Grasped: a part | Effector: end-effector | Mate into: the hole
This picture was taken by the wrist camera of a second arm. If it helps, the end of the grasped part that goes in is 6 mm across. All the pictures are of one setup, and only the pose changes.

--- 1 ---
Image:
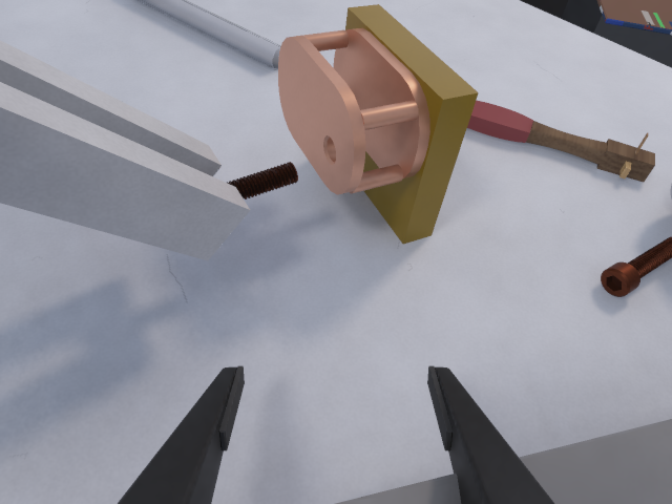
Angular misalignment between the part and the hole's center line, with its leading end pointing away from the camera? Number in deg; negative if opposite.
+0.8

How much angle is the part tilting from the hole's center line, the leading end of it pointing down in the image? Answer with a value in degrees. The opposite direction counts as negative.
-5.2

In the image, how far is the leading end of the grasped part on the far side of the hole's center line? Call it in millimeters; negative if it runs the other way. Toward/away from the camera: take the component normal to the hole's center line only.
+2.0
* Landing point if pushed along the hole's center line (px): (329, 164)
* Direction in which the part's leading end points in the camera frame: [0.87, -0.35, 0.35]

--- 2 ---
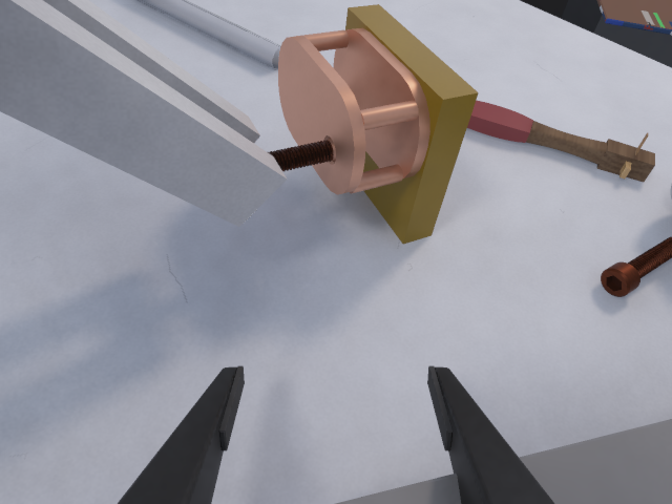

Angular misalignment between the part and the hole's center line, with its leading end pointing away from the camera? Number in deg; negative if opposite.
0.0

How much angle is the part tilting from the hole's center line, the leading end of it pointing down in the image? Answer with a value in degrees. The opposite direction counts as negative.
0.0

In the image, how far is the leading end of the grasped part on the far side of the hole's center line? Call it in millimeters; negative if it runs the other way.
0.0
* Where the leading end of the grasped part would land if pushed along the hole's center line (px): (329, 150)
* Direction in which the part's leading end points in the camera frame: [0.90, -0.26, 0.36]

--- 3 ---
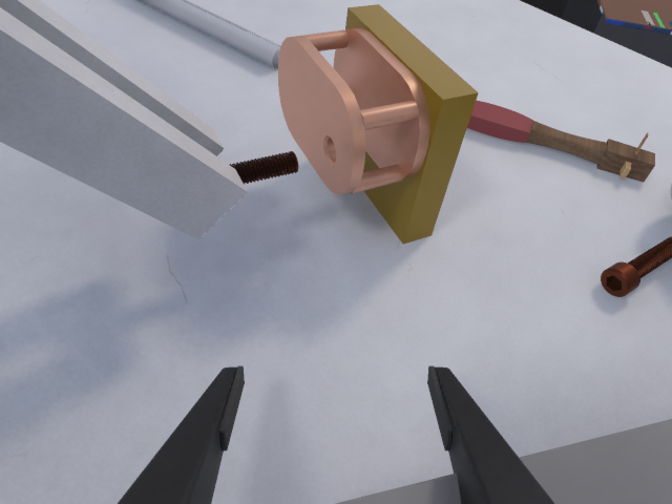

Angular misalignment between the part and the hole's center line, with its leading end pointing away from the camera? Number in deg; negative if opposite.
-0.1

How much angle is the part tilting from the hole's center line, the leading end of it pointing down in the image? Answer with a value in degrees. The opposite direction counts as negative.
+0.1

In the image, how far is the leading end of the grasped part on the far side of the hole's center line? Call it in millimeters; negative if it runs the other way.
+1.2
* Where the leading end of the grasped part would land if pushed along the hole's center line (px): (328, 154)
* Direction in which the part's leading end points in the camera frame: [0.90, -0.26, 0.36]
